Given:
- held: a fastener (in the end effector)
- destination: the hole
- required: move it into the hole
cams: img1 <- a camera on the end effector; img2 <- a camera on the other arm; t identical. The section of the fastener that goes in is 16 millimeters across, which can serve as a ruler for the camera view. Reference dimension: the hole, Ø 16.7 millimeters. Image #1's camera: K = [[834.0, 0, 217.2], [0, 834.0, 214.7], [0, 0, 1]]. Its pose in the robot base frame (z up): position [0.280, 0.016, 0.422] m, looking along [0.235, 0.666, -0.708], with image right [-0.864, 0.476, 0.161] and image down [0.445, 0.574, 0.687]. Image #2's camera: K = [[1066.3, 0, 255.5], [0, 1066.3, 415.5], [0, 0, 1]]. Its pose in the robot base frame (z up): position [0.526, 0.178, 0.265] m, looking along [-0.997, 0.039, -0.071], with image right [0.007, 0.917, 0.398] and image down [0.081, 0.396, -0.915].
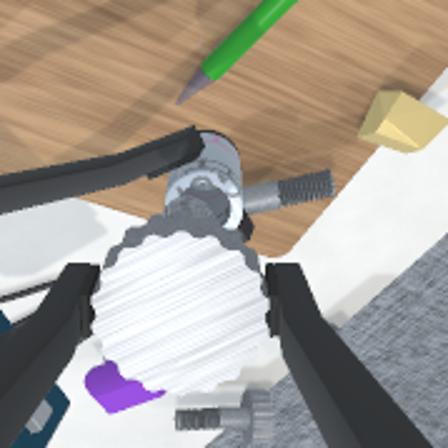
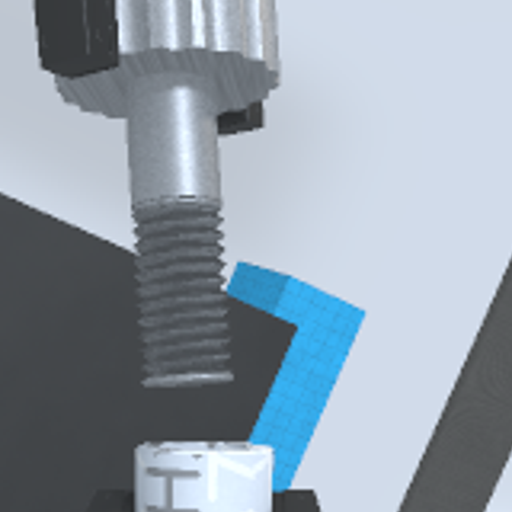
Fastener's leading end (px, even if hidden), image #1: [187, 221]
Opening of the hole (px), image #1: [203, 208]
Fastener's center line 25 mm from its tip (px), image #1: [185, 251]
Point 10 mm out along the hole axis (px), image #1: [202, 222]
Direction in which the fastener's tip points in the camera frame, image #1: [-0.01, -0.30, 0.95]
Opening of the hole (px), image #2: [205, 446]
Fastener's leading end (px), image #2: [188, 383]
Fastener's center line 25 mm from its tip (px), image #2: [178, 237]
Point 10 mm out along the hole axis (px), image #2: [205, 389]
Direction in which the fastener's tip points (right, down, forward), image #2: [0.07, 1.00, -0.02]
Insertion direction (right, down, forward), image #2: [-0.02, 1.00, 0.05]
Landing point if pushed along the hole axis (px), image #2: [187, 447]
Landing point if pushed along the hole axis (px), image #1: [189, 206]
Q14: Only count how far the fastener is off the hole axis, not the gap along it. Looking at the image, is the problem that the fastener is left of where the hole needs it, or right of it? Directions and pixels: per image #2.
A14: It's left of it.
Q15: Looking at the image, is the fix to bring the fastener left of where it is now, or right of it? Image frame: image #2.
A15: The fix is to bring it right.
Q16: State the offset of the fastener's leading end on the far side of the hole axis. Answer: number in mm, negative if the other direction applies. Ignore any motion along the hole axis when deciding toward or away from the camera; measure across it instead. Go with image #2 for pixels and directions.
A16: -3
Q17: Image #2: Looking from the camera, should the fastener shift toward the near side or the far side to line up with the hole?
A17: Far side
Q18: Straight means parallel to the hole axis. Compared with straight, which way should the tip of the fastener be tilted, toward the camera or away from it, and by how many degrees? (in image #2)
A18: Away from the camera, 4°
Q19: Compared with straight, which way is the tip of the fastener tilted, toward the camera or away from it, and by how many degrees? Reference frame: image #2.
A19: Toward the camera, 4°
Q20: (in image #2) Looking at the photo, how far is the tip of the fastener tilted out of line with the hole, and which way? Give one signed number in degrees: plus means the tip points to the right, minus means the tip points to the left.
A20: 5°
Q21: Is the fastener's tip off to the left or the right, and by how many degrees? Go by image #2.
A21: The right, 5°
